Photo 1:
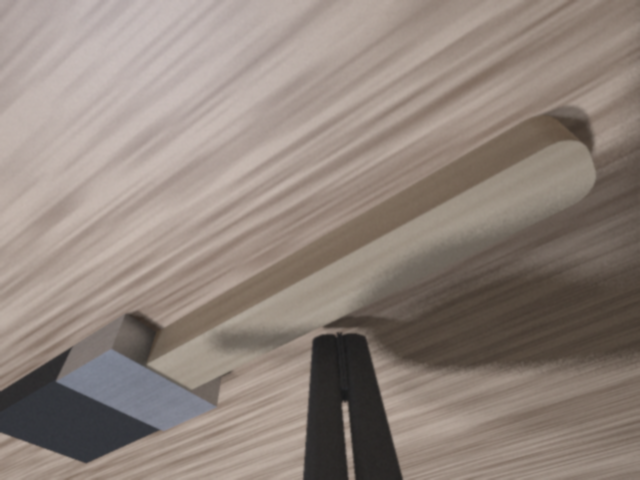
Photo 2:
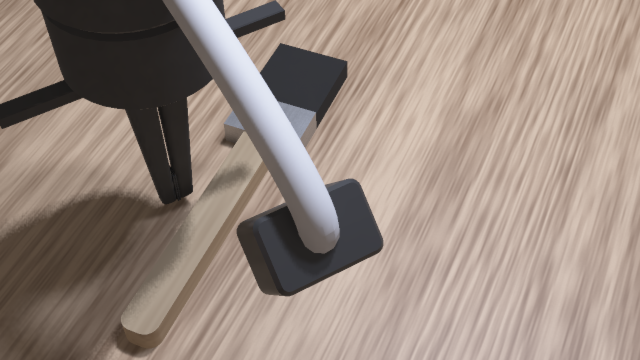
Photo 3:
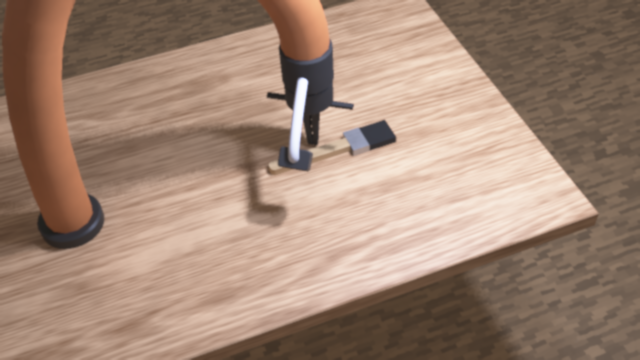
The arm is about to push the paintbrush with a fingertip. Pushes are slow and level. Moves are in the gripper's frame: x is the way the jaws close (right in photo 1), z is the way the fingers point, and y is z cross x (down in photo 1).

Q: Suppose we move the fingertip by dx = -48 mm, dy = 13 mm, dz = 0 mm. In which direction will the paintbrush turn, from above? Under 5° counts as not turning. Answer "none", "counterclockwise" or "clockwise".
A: none

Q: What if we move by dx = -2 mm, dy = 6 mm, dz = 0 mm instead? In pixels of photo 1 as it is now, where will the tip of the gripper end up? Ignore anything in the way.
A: [332, 350]
